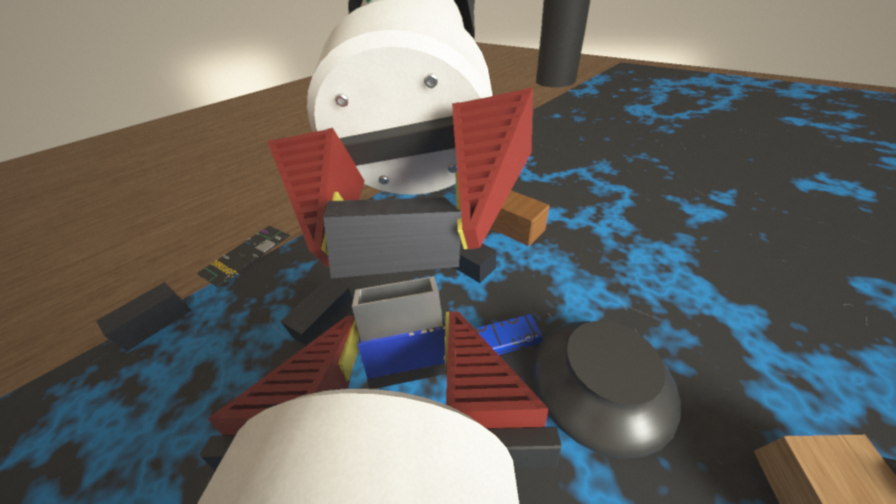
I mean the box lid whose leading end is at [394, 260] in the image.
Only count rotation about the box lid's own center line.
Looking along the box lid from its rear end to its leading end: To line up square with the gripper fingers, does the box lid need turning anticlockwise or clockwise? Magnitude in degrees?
clockwise, 21.9 degrees
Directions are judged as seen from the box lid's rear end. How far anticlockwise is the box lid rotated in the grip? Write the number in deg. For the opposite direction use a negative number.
21.9
